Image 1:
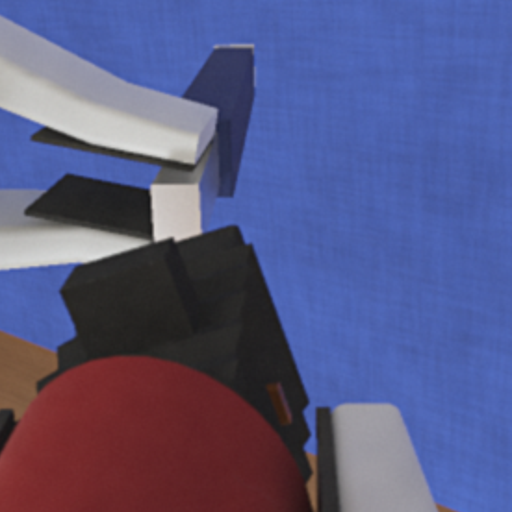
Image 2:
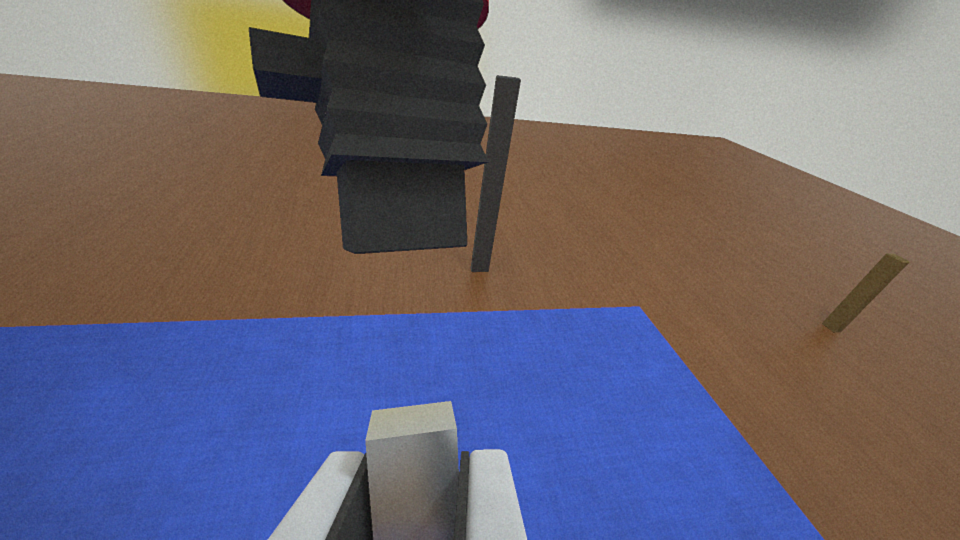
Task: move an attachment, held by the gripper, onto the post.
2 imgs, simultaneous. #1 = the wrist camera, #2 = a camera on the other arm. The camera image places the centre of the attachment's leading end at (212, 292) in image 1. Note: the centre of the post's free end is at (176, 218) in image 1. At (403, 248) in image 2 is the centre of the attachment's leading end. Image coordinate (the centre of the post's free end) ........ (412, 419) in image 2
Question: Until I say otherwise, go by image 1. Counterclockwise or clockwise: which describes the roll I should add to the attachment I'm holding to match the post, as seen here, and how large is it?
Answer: Clockwise, 16.9°.
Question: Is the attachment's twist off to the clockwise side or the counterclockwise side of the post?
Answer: counterclockwise
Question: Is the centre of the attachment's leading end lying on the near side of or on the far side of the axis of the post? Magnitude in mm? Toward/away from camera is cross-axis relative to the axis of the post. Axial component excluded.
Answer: 3 mm to the near side
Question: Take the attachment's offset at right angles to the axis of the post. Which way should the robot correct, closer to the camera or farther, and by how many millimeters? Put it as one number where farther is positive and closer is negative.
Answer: +3 mm
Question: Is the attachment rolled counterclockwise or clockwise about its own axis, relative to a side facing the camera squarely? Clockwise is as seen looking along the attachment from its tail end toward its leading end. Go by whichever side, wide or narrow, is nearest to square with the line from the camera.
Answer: counterclockwise
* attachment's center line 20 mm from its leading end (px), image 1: (192, 389)
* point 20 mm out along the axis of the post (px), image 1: (154, 275)
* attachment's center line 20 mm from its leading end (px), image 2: (395, 120)
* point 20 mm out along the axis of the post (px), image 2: (403, 286)
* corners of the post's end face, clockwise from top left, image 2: (372, 410), (451, 401), (456, 428), (365, 440)
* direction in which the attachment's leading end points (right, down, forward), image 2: [0.04, 0.99, 0.13]
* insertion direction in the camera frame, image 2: [0.04, 0.99, 0.13]
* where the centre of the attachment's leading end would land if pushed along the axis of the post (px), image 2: (412, 391)
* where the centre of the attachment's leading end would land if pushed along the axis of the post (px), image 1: (228, 218)
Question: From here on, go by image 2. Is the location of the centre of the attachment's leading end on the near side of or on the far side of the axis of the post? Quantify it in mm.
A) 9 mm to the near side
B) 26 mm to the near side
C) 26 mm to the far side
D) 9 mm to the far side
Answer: D
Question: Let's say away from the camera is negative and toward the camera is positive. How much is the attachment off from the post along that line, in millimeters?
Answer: -9 mm
